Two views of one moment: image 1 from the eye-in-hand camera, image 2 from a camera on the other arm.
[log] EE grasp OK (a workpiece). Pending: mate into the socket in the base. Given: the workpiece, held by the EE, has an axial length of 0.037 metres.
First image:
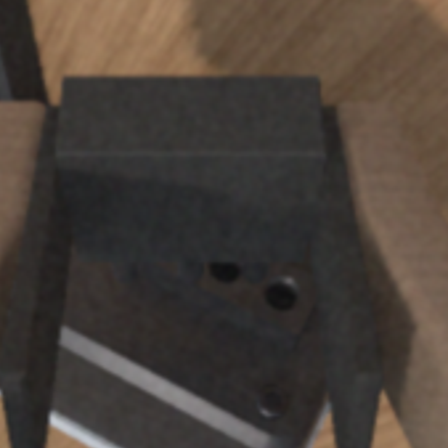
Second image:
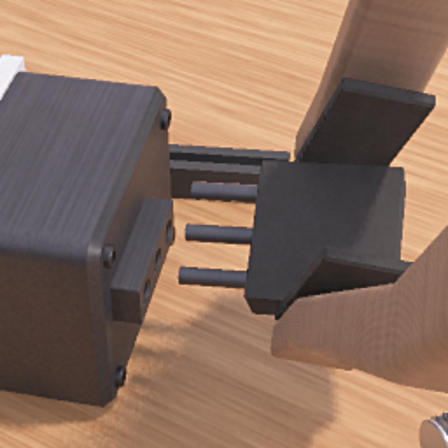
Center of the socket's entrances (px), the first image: [226, 266]
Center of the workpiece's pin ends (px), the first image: [190, 271]
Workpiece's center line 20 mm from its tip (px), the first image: [190, 196]
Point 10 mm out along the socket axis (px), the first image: [232, 227]
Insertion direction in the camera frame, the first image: [-0.05, 0.61, 0.79]
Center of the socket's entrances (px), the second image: [157, 260]
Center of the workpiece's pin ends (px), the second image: [186, 232]
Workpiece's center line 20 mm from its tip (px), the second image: [299, 239]
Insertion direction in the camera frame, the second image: [-0.97, -0.13, 0.19]
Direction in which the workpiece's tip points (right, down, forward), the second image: [-0.97, -0.06, 0.24]
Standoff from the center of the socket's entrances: 4.8 mm
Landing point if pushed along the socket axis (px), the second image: [160, 228]
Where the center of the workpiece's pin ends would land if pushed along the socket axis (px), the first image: [189, 289]

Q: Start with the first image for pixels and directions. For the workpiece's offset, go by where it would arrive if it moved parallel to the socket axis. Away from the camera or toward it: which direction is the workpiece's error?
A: Toward the camera.

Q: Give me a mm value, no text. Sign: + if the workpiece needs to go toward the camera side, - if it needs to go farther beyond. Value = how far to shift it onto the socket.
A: -4.0

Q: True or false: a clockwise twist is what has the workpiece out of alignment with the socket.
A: False

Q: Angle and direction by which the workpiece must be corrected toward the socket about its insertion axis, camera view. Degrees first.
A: 28.0° clockwise

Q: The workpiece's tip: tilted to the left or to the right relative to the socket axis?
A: Right

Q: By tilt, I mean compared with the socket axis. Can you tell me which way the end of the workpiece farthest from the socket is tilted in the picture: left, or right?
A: Left

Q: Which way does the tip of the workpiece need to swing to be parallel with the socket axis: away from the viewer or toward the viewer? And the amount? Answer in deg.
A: Toward, 4.6°

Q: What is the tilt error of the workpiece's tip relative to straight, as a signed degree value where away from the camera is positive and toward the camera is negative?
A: +4.6°

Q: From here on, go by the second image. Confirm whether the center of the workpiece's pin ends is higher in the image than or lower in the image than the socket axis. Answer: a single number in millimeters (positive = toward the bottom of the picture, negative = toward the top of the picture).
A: -5.7

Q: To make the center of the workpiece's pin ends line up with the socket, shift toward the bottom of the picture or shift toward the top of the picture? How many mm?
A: Down, 5.7 mm
